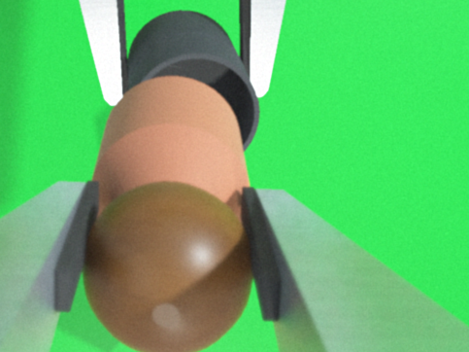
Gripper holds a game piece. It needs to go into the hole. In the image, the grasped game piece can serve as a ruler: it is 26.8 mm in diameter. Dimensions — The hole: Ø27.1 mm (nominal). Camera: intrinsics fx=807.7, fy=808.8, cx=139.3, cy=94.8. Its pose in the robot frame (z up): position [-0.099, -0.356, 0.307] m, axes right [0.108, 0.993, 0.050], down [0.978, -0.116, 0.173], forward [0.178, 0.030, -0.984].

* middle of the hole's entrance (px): (195, 115)

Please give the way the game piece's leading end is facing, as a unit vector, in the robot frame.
[-0.13, 0.11, -0.99]
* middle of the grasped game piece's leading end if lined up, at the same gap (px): (206, 158)
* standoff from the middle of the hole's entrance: 23.2 mm

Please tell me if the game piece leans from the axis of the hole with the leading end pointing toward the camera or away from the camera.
away

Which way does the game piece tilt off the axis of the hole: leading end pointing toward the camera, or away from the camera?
away

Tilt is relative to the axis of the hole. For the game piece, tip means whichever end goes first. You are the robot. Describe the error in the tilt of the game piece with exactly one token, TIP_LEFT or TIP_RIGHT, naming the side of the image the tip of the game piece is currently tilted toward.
TIP_RIGHT

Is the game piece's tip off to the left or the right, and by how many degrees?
The right, 4.0°
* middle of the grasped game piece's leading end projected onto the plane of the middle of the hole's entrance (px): (164, 99)

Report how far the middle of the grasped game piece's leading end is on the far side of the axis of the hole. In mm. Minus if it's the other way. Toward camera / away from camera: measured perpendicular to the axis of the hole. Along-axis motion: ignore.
-5.3

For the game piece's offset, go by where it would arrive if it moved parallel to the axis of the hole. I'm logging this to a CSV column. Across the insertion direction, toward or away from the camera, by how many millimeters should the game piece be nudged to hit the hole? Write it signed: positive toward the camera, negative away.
-5.3

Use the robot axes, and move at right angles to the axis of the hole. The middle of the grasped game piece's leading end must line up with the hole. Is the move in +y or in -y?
+y

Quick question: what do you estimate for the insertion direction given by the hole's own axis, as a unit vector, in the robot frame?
[-0.17, 0.04, -0.98]
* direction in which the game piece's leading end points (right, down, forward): [0.05, -0.31, 0.95]
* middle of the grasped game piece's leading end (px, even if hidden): (171, 140)
